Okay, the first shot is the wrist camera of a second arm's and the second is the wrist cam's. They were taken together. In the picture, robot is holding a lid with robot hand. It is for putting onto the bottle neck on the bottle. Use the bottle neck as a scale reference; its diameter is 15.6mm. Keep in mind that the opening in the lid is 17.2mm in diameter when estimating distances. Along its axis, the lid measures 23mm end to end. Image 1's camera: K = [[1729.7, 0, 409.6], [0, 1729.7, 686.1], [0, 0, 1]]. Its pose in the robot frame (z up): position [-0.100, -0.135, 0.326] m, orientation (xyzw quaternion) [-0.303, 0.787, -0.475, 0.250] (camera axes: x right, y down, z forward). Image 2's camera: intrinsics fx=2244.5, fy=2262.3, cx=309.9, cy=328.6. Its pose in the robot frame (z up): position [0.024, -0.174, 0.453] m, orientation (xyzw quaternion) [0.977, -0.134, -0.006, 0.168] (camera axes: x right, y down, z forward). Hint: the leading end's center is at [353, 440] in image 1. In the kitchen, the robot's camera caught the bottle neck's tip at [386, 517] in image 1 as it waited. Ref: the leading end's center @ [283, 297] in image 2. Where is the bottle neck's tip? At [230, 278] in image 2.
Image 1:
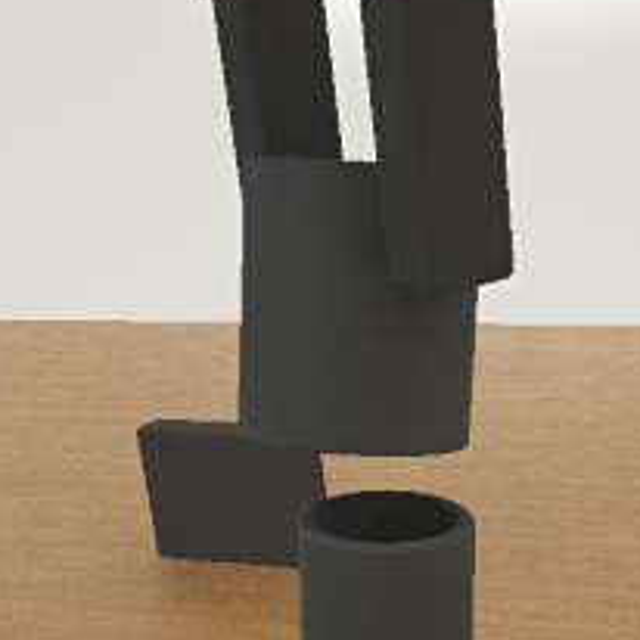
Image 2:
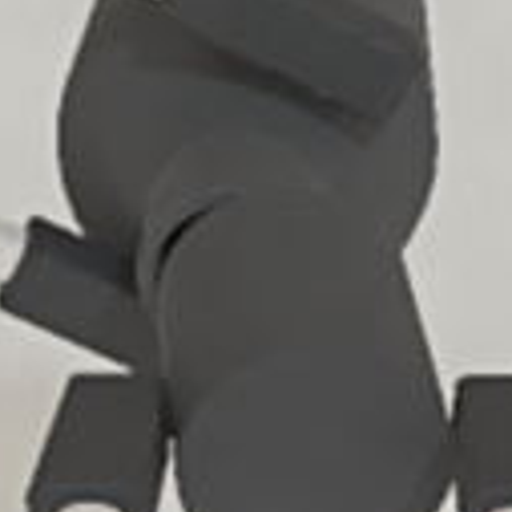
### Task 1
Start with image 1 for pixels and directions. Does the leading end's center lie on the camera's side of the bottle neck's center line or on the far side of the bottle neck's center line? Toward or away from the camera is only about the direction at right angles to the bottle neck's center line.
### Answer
far side
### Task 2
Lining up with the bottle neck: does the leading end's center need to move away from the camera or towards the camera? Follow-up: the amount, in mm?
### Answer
towards, 3.7 mm
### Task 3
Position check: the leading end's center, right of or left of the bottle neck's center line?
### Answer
left
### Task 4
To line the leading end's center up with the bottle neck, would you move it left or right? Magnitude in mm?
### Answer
right, 2.9 mm
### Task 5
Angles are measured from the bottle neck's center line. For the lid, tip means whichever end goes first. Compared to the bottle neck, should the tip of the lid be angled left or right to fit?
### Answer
Right.
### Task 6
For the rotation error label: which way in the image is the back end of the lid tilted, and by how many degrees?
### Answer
Right, 3°
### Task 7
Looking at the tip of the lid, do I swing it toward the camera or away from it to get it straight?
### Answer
Away
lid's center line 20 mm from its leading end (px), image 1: [363, 205]
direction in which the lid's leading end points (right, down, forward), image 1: [-0.05, 0.96, 0.26]
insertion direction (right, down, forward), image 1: [0.00, 0.90, 0.43]
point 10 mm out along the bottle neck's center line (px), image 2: [224, 328]
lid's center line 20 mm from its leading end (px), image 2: [311, 440]
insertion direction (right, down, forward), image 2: [0.02, -0.42, 0.91]
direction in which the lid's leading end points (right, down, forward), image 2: [-0.11, -0.53, 0.84]
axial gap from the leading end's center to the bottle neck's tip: 5.9 mm
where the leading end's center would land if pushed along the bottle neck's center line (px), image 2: [285, 268]
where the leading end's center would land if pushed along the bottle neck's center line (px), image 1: [353, 503]
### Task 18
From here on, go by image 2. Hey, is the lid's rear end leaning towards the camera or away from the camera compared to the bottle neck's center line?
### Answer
away
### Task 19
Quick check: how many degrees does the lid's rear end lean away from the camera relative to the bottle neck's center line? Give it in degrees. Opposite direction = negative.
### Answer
7
